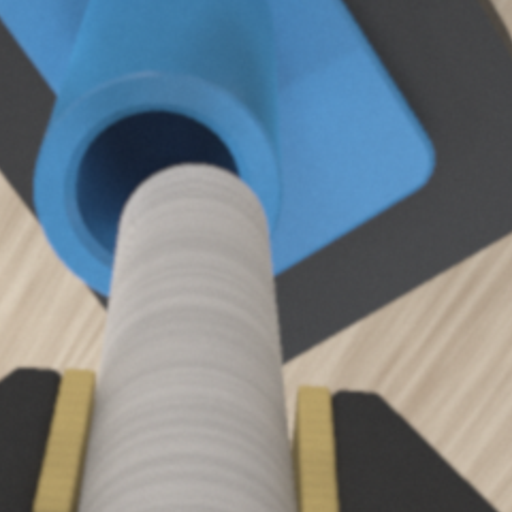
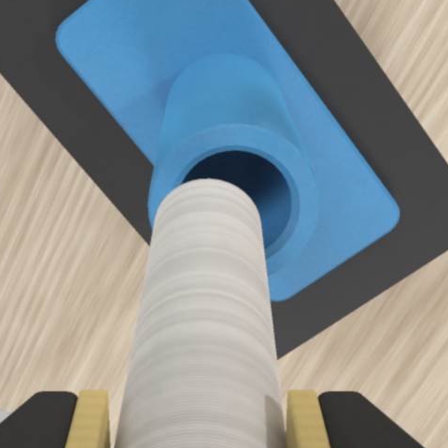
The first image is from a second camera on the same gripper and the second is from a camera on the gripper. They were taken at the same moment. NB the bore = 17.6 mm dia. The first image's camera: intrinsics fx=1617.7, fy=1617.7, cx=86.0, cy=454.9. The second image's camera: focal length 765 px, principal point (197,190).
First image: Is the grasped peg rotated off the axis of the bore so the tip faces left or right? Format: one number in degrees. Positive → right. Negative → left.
-1
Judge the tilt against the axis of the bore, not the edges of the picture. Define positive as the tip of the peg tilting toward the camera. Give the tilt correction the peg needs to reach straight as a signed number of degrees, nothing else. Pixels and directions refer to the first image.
3
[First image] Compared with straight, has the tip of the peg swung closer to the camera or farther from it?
farther
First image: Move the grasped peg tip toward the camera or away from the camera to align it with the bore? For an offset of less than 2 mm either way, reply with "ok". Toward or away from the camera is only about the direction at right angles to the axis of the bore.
ok
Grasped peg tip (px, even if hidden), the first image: (193,233)
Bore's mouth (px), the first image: (157,194)
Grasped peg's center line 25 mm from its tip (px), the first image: (191,328)
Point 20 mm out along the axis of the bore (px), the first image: (147,271)
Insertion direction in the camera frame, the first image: [0.08, -0.50, 0.86]
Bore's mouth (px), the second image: (234,208)
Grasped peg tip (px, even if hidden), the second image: (207,224)
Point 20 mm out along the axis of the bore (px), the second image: (240,265)
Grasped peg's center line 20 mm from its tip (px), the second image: (205,299)
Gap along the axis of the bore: 8 mm
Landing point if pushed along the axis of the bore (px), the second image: (207,203)
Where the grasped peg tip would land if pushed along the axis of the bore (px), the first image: (195,203)
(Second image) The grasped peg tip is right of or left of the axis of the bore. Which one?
Left
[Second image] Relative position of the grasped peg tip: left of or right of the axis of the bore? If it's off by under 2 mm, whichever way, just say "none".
Left
